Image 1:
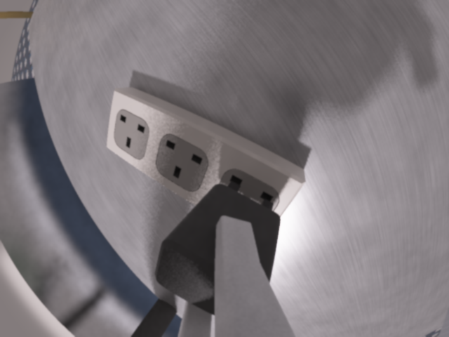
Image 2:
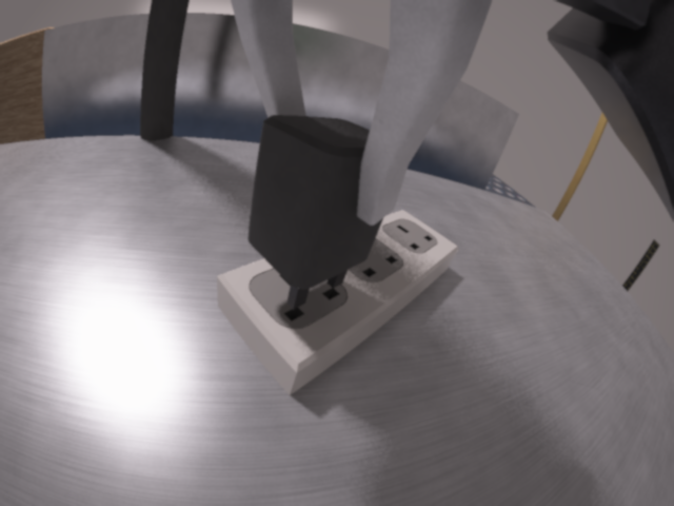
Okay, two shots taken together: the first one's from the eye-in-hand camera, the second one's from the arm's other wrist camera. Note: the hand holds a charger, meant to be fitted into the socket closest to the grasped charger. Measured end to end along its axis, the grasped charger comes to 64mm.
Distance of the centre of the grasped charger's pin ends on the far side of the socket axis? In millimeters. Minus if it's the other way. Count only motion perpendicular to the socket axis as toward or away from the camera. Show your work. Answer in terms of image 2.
Image 2: leading end at (301, 279), socket at (299, 289)
Image 1: leading end at (244, 206), socket at (245, 199)
Let g be the gap along the axis, d the offset away from image 2's camera, and s the offset to the right in image 2
s ≈ -0.3 mm
In image 2 it looks 4.4 mm out along the axis: 0.72 g + 0.7 d = 4.4
In image 1 it looks 1.5 mm across the axis (right is positive): -0.79 d - 0.61 s = 1.5
Solving: g = 7.7 mm, d = -1.7 mm
So: -1.7
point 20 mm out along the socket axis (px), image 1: (236, 216)
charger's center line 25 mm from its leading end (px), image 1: (232, 230)
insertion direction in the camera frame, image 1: [0.33, -0.34, 0.88]
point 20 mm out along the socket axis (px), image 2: (308, 254)
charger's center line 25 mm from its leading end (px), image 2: (313, 230)
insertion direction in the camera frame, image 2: [-0.26, 0.78, 0.57]
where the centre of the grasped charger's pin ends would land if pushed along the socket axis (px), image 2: (298, 292)
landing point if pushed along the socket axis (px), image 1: (247, 200)
